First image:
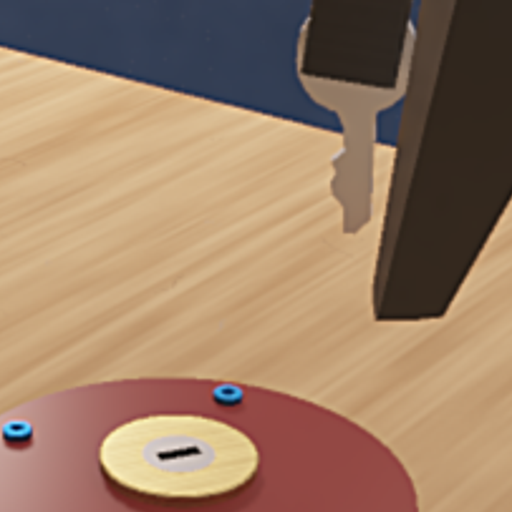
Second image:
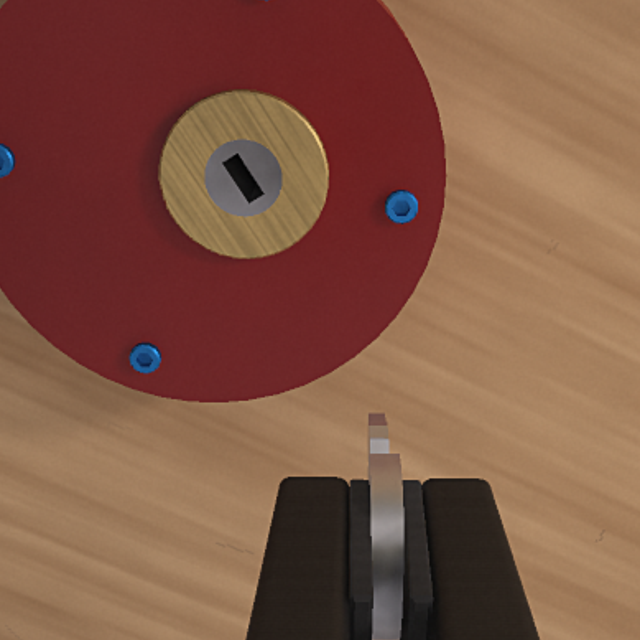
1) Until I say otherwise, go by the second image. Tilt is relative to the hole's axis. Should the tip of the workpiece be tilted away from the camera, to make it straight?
No
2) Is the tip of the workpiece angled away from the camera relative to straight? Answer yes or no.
yes
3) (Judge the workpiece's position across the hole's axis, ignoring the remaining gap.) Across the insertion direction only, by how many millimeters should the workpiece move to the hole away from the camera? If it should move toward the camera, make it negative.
-24.7 mm
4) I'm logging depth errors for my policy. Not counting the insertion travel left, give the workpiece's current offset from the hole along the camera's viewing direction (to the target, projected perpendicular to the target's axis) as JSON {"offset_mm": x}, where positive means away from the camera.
{"offset_mm": 24.7}
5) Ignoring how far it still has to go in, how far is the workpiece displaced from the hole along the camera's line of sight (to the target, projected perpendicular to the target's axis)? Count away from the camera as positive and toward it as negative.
+24.7 mm
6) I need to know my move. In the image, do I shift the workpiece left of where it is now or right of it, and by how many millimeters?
Left of it, 26.0 mm
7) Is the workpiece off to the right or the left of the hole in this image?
The right
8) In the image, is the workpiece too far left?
No
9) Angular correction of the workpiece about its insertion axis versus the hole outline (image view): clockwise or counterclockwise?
counterclockwise
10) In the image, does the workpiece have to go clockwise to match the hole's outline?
No.
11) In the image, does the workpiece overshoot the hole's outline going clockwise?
Yes.
